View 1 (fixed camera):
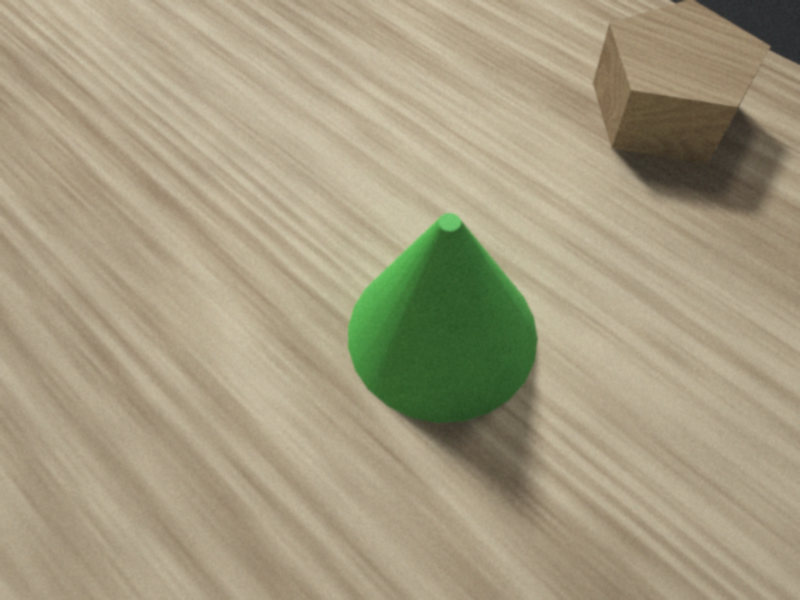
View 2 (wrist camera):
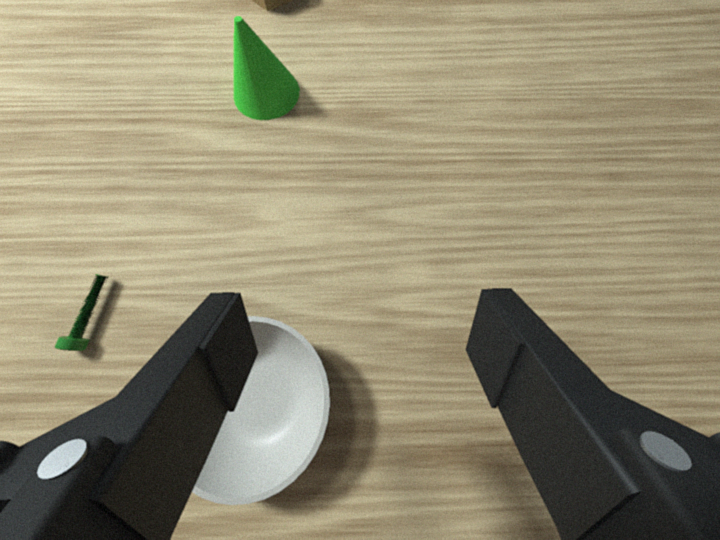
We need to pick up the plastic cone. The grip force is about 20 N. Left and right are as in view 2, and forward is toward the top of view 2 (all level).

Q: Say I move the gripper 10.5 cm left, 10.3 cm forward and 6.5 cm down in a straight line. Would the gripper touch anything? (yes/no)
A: no
